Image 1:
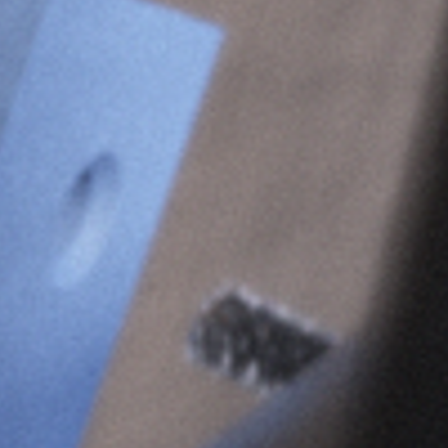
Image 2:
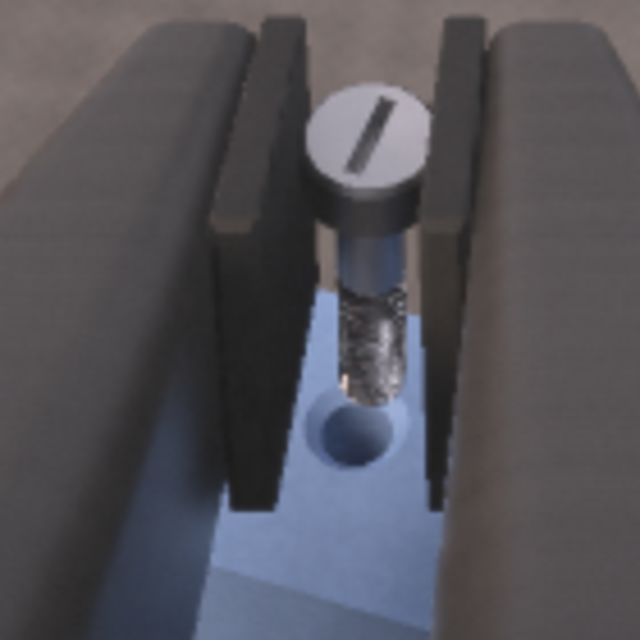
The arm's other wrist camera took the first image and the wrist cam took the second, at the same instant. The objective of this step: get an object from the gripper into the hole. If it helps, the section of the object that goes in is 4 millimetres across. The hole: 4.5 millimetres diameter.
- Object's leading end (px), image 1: [208, 322]
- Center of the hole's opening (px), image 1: [85, 221]
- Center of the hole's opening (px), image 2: [356, 425]
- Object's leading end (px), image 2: [372, 379]
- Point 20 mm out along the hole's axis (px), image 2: [338, 218]
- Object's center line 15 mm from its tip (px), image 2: [371, 226]
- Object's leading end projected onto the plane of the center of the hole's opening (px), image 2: [377, 450]
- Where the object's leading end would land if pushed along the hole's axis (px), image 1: [60, 262]

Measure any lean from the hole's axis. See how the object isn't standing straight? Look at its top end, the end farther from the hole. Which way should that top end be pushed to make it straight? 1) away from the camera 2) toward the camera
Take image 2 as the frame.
1

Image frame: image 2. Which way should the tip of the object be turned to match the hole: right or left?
Right

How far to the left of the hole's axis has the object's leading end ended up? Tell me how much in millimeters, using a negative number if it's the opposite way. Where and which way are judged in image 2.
-1.2

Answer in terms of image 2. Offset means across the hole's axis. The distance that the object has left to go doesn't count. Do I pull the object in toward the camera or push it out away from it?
Push it out away from the camera, 2.0 mm.

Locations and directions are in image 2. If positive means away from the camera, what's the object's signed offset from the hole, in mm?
-2.0 mm

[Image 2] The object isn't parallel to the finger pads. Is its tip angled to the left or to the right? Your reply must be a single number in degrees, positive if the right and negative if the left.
-4
